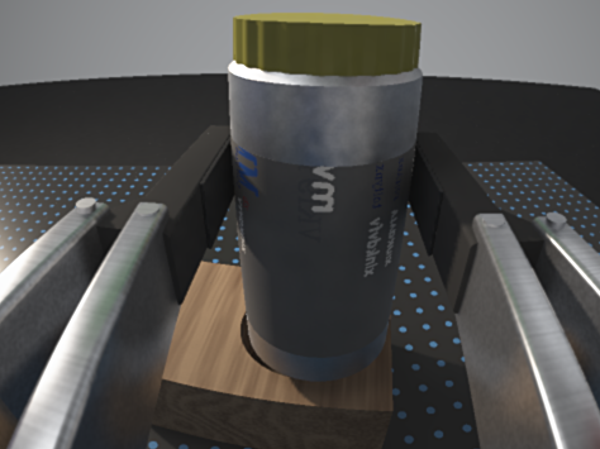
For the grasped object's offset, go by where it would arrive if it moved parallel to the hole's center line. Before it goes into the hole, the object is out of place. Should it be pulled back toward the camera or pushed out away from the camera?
Pushed out
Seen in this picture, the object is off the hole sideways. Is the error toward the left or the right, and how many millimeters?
Toward the right, 4.7 mm
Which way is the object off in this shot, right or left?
It's off to the right.
